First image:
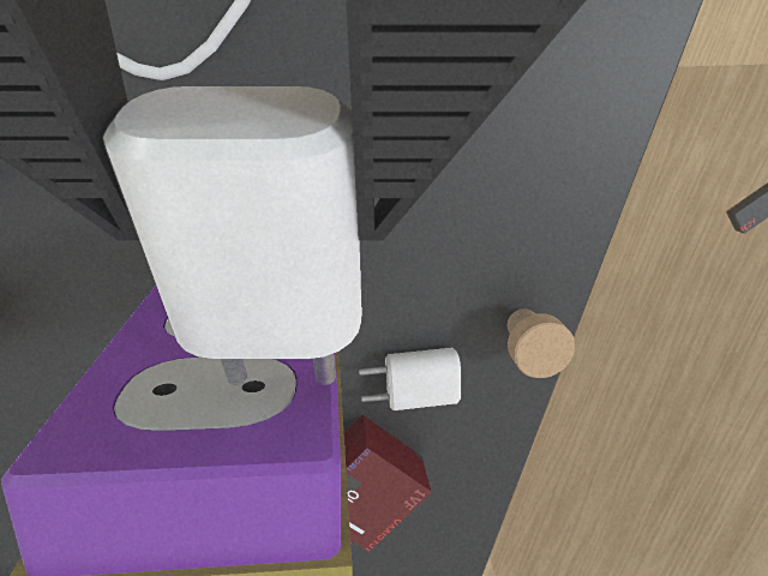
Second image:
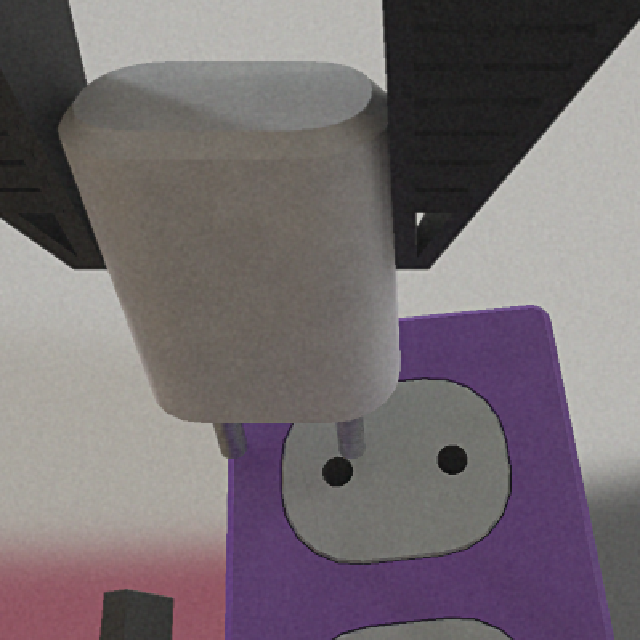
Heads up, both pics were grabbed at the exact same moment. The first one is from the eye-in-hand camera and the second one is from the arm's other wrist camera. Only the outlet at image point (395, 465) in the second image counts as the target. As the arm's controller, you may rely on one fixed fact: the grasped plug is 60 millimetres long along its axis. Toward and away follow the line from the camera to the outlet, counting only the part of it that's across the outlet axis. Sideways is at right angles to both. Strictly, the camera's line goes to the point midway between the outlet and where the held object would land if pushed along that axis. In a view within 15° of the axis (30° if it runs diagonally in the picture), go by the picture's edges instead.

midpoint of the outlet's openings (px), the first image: (209, 387)
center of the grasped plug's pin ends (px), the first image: (281, 378)
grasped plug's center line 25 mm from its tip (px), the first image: (265, 292)
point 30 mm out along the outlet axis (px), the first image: (196, 257)
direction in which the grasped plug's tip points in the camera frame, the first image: [0.00, 0.74, 0.67]
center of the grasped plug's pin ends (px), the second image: (293, 450)
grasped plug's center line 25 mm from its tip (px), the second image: (272, 336)
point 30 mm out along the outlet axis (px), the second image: (381, 399)
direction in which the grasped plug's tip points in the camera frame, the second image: [0.00, 0.74, 0.67]
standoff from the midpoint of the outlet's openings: 3.7 mm
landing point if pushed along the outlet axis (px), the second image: (297, 457)
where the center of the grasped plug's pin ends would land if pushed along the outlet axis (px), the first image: (282, 393)
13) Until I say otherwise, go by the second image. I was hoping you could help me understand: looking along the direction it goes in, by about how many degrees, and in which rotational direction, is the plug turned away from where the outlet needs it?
6° clockwise
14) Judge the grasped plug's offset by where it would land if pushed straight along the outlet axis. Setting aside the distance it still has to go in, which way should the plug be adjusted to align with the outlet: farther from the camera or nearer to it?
Nearer
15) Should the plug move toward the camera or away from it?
toward
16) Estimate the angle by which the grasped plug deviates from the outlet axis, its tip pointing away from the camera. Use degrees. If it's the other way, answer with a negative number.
-19
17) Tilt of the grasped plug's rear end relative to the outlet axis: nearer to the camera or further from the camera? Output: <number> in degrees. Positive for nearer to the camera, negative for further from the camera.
-19
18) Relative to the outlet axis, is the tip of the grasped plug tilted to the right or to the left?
left
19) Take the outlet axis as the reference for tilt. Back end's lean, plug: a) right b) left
a
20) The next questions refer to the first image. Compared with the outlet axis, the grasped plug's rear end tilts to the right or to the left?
left
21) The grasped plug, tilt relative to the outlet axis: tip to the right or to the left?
right
